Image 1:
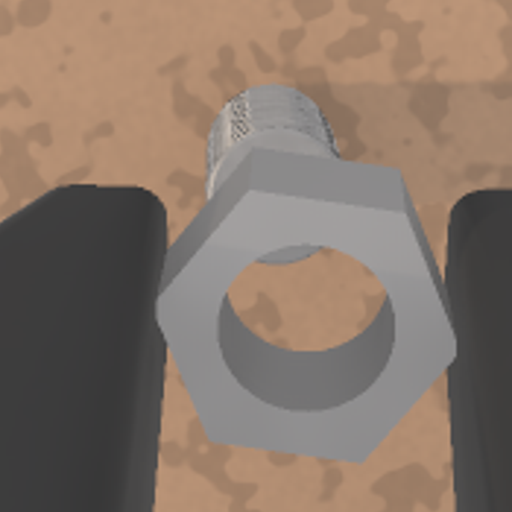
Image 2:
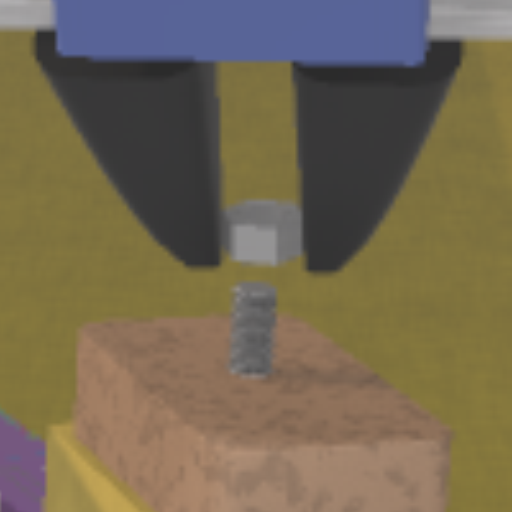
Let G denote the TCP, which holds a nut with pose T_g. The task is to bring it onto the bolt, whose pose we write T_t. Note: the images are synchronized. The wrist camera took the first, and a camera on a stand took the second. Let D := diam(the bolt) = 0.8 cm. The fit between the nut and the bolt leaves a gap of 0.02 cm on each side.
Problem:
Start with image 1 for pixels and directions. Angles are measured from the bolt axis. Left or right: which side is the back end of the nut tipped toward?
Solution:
Left
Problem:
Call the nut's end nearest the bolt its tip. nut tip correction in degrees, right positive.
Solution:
-3
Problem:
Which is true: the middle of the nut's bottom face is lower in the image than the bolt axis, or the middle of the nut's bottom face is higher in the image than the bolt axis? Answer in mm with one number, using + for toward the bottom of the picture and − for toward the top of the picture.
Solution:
2.4
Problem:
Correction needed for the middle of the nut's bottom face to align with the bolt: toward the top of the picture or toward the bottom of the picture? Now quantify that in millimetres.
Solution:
Up, 2.4 mm
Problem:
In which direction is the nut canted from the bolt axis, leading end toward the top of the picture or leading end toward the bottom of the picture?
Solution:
Up
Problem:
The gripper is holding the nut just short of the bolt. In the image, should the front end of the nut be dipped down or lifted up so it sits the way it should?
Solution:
down
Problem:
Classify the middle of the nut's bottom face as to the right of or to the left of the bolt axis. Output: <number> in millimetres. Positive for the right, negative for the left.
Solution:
1.2
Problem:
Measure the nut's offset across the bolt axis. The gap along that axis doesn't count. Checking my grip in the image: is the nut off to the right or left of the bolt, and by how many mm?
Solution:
Right, 1.2 mm
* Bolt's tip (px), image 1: (277, 197)
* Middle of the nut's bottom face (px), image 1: (306, 274)
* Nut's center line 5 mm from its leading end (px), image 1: (306, 313)
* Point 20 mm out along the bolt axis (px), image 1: (292, 301)
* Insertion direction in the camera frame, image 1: [-0.06, -0.09, 0.99]
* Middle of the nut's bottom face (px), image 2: (263, 250)
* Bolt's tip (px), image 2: (255, 287)
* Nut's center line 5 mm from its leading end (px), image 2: (263, 223)
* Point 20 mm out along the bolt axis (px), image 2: (262, 173)
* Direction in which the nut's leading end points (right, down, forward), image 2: [0.01, 0.90, 0.44]
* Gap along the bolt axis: 7.2 mm
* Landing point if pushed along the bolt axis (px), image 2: (261, 291)
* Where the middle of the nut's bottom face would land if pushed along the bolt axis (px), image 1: (300, 239)
